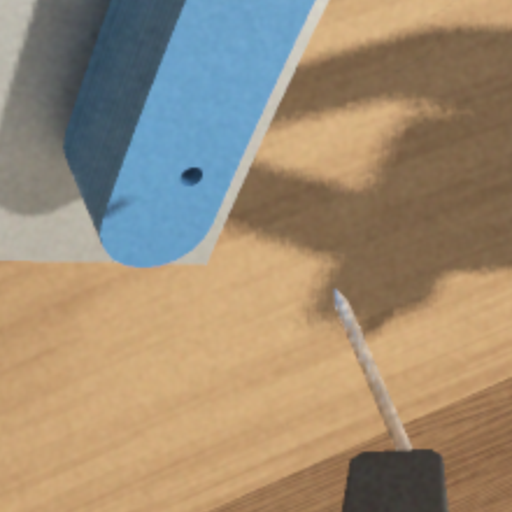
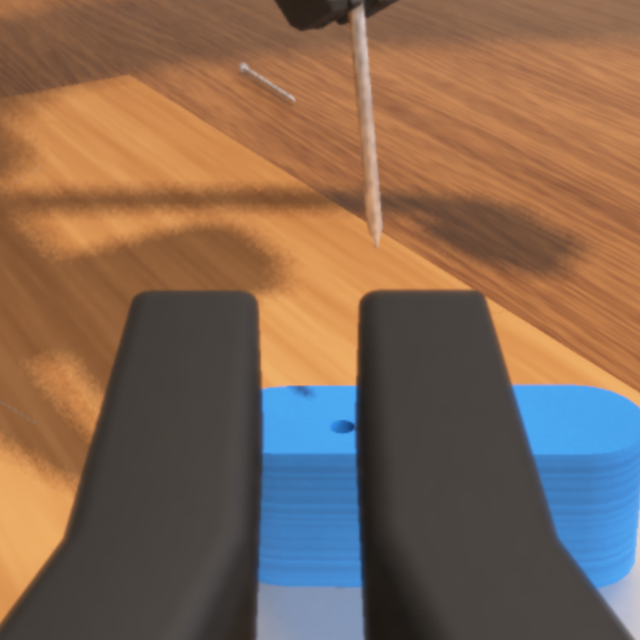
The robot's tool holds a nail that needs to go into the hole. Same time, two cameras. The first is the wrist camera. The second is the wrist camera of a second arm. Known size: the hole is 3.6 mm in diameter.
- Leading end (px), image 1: (334, 289)
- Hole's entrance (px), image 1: (191, 176)
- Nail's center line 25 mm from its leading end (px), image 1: (400, 440)
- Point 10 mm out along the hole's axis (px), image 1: (214, 218)
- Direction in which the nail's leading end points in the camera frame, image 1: [-0.34, -0.81, 0.47]
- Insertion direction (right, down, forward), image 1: [-0.45, -0.77, 0.46]
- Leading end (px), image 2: (376, 248)
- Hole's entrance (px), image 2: (342, 426)
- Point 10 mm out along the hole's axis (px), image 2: (340, 365)
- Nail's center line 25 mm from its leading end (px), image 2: (359, 50)
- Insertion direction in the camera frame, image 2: [0.05, 0.90, 0.43]
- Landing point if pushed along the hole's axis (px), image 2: (380, 456)
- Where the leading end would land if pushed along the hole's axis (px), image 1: (248, 150)

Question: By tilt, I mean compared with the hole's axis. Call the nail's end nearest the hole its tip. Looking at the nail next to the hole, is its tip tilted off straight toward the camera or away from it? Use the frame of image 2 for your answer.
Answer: Its tip is tilted off toward the camera.

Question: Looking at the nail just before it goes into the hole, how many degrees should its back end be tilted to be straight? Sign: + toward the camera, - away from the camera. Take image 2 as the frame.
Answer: +5°

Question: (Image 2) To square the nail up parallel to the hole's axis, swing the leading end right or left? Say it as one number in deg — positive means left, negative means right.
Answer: 4

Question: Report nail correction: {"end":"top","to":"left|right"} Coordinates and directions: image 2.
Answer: {"end":"top","to":"right"}

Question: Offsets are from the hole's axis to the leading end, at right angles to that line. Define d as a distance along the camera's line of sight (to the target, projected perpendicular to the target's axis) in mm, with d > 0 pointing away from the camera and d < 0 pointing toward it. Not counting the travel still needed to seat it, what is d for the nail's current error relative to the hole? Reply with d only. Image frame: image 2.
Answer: -8

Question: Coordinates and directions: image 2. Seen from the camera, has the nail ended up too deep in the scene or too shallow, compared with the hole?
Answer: Too shallow
